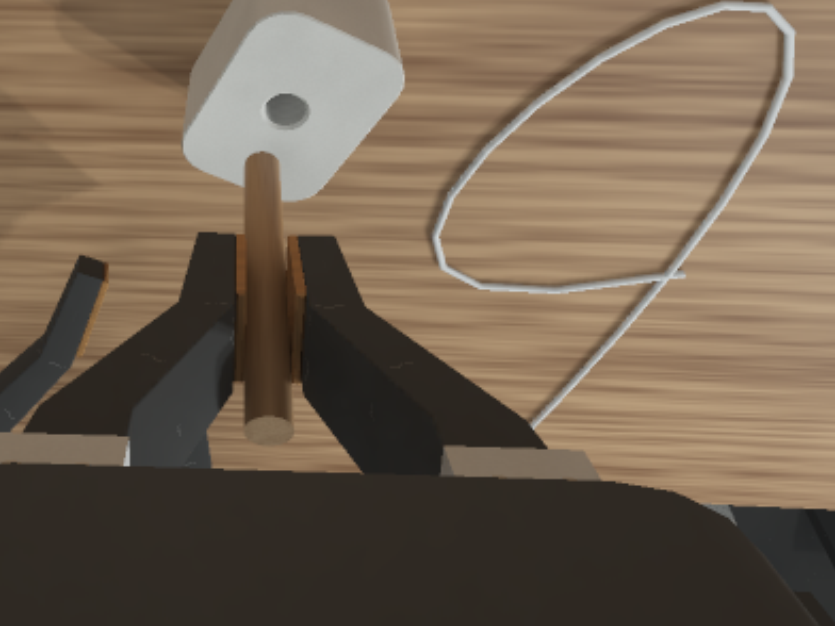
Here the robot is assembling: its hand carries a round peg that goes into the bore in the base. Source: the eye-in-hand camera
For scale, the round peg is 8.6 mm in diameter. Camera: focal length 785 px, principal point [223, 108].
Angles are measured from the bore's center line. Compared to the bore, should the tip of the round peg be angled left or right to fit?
Right.
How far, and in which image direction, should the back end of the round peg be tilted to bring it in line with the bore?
1.7° to the left
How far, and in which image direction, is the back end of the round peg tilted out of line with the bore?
1.7° to the right
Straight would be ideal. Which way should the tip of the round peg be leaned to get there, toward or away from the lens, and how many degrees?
Toward the lens, 4.1°
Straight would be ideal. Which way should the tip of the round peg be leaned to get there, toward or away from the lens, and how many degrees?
Toward the lens, 4.1°
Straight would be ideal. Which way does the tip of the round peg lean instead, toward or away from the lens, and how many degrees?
Away from the lens, 4.1°
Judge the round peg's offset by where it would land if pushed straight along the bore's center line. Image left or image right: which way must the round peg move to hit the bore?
Image right
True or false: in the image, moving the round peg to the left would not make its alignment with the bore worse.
False
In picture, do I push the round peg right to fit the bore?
Yes
